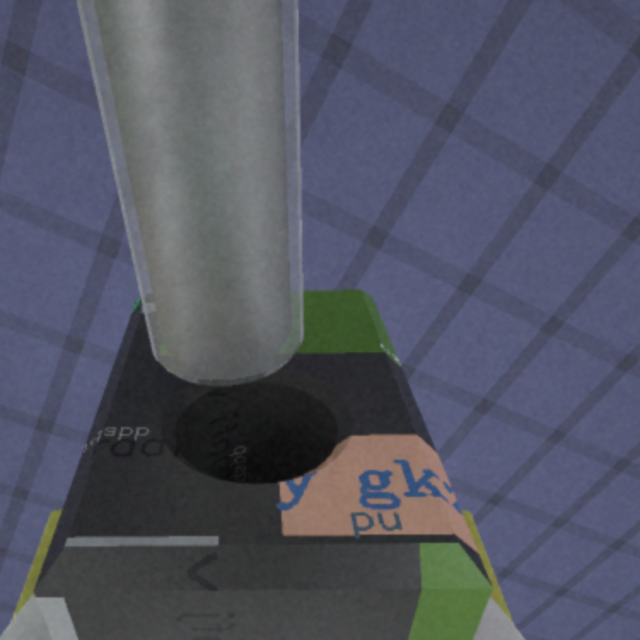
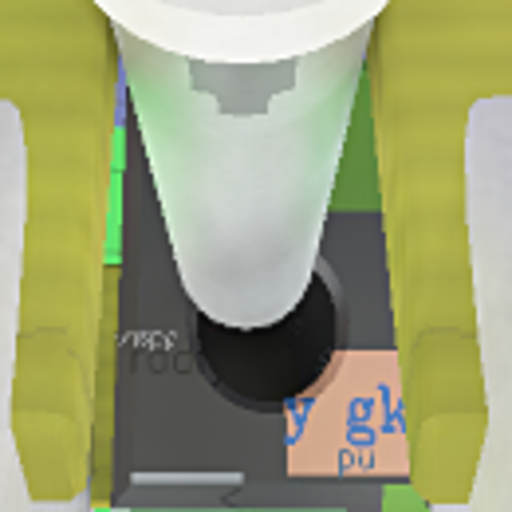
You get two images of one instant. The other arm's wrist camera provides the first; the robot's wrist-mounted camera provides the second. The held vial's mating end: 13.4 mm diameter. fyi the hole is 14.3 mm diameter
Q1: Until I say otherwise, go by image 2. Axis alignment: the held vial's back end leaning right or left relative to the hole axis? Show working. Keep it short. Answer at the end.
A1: Tip at (245, 255)
50 mm back along its center line: (243, 125)
If it were straight, that would be at (286, 92)
The difference has a component of 44.2 px left
At about 14.68 px/mm, that's 44.2 / 14.68 = 3.0 mm
Its back end leans asin(3.0 / 50) = 3° that way, so its tip points right
=> left

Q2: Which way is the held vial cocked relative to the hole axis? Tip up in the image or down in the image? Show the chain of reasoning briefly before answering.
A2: Tip at (245, 255)
50 mm back along its center line: (243, 125)
If it were straight, that would be at (286, 92)
The difference has a component of 32.7 px down in the image
At about 14.76 px/mm, that's 32.7 / 14.76 = 2.2 mm
Its back end leans asin(2.2 / 50) = 3° that way, so its tip points up in the image
=> up

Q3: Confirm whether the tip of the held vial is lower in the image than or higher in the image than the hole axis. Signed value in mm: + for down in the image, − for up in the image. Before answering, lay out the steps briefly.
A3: Tip at (245, 255), hole at (267, 320)
Gap along the axis ≈ 4.2 mm
Pushed straight in, it lands at (242, 264)
Its miss has a component of 55.8 px up in the image
Scale that way ≈ 10.72 px/mm
Offset = 55.8 / 10.72 = 5.2 mm
=> -5.2

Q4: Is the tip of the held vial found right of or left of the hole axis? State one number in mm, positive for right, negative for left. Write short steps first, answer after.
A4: Tip at (245, 255), hole at (267, 320)
Gap along the axis ≈ 4.2 mm
Pushed straight in, it lands at (242, 264)
Its miss has a component of 23.4 px left
Scale that way ≈ 9.87 px/mm
Offset = 23.4 / 9.87 = 2.4 mm
=> -2.4
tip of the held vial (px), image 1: (228, 345)
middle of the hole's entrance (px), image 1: (256, 417)
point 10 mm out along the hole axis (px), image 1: (255, 313)
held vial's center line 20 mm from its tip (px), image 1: (199, 94)
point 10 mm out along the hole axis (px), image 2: (275, 300)
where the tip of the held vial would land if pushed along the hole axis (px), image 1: (230, 384)

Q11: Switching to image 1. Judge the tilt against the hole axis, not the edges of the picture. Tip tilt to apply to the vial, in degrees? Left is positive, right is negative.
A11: +3°

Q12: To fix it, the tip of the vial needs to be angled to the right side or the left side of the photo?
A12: It needs to be angled to the left side.
